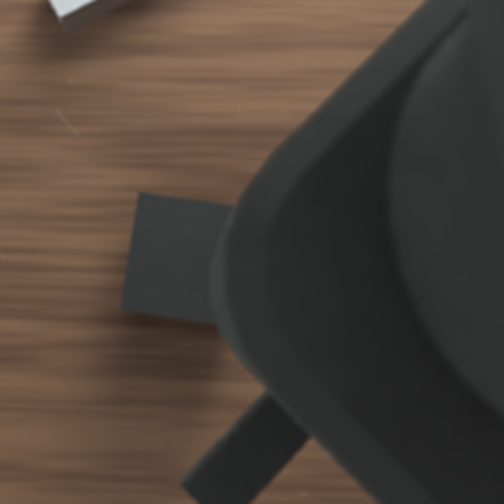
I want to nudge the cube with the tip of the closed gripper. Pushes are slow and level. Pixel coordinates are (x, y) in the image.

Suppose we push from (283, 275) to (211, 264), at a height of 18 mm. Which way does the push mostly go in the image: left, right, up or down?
left

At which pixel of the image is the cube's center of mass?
(187, 261)

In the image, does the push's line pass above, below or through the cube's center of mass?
Through it

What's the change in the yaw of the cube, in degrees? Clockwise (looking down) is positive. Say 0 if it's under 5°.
0
